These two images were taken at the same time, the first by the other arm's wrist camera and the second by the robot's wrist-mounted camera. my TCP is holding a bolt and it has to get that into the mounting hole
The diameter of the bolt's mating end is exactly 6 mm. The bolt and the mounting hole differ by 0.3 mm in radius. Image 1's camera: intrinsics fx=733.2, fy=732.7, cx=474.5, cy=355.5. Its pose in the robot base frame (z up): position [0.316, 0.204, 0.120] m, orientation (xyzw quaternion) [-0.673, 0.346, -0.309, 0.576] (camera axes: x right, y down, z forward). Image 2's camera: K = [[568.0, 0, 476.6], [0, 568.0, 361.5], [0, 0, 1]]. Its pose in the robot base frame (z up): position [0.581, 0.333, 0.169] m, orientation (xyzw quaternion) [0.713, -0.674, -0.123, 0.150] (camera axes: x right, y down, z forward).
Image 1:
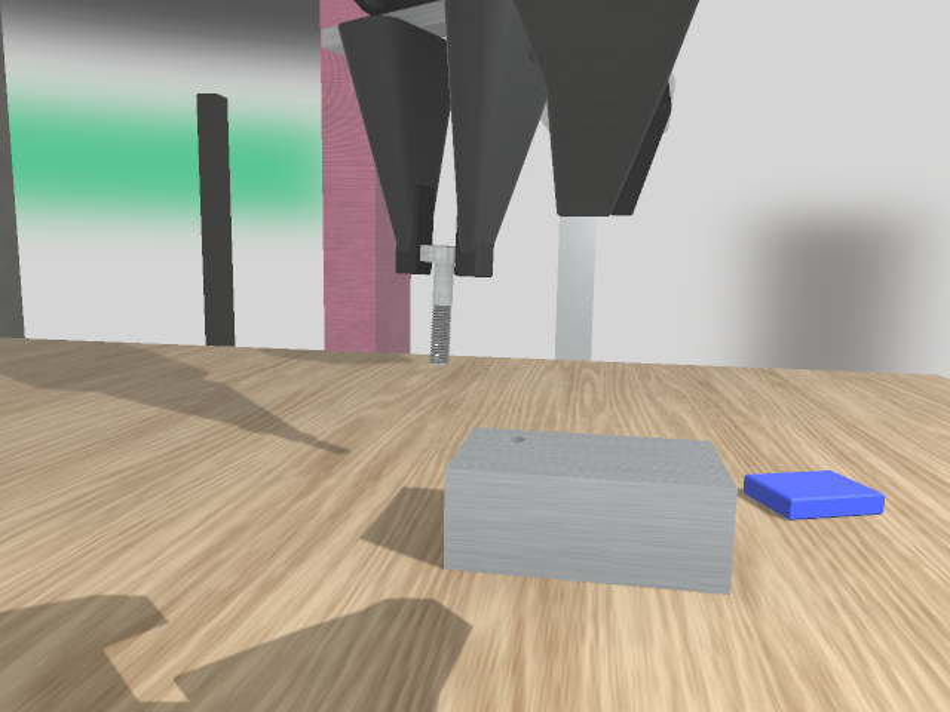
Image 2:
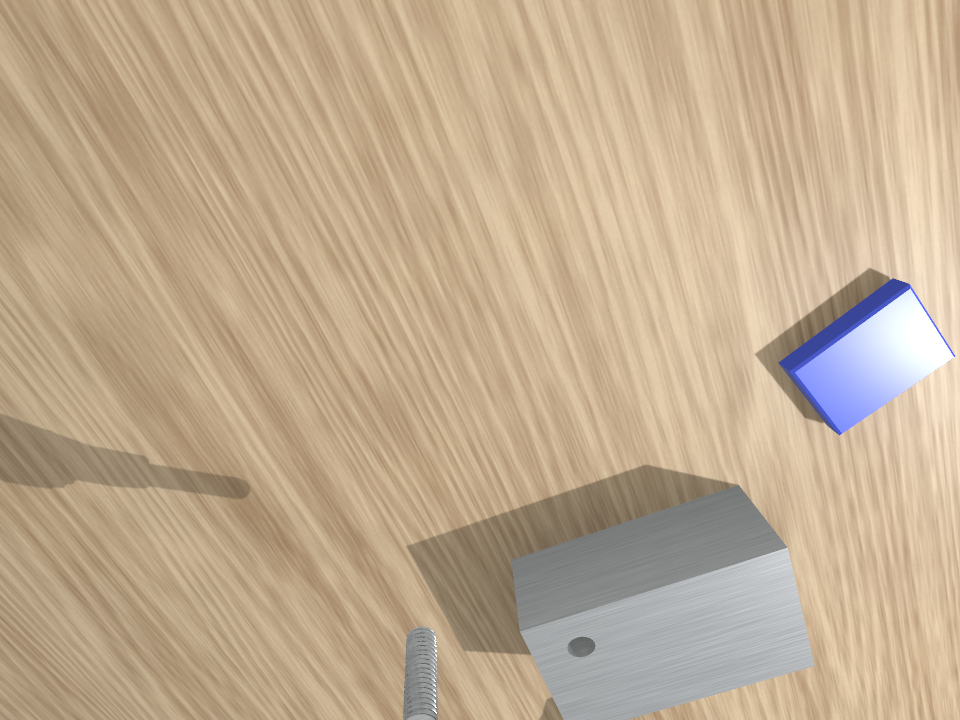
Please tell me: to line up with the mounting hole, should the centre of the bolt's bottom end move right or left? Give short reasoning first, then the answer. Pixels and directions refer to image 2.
Tip at (421, 637), mounting hole at (581, 647)
Gap along the axis ≈ 13.5 mm
Pushed straight in, it lands at (425, 585)
Its miss has a component of 149.5 px left
Scale that way ≈ 4.44 px/mm
Offset = 149.5 / 4.44 = 33.7 mm
Answer: right

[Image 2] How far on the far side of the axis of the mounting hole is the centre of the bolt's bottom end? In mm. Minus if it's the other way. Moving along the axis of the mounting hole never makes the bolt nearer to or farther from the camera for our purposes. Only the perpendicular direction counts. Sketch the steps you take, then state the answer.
Image 2: tip at (421, 637), mounting hole at (581, 647)
Image 1: tip at (439, 363), mounting hole at (512, 439)
Let g be the gap along the axis, d the offset away from image 2's camera, and s the offset to the right in image 2
s ≈ -33.7 mm
In image 2 it looks -7.1 mm out along the axis: 0.77 g + 0.64 d + 0.09 s = -7.1
In image 1 it looks 21.7 mm out along the axis: 0.97 g - 0.24 d - 0.1 s = 21.7
Solving: g = 13.4 mm, d = -22.4 mm
Answer: -22.4
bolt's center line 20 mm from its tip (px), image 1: (442, 297)
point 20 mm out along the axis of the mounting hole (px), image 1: (514, 361)
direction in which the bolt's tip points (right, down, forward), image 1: [-0.06, 0.98, 0.18]
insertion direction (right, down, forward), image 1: [-0.02, 0.99, 0.15]
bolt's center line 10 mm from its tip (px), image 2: (420, 683)
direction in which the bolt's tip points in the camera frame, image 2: [-0.08, -0.38, 0.92]
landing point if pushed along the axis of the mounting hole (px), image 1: (438, 408)
